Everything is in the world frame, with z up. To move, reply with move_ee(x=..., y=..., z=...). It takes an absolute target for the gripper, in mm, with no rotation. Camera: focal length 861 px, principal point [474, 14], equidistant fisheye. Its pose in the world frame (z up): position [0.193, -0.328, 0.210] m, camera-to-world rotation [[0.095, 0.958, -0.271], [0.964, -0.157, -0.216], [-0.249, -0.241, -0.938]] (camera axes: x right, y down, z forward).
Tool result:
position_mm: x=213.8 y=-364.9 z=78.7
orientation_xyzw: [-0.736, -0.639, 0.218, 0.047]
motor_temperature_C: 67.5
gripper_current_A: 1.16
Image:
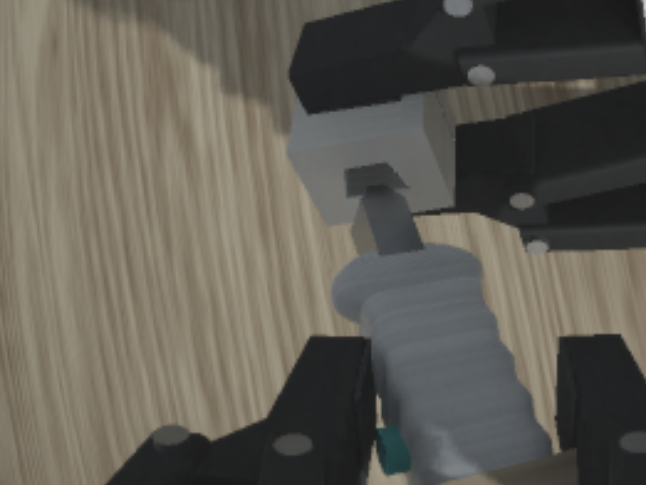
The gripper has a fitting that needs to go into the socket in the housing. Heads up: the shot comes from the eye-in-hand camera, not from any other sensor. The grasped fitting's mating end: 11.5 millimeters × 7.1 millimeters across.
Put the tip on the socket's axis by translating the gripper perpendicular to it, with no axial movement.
move_ee(x=212.7, y=-364.8, z=80.1)
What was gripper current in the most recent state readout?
1.16 A
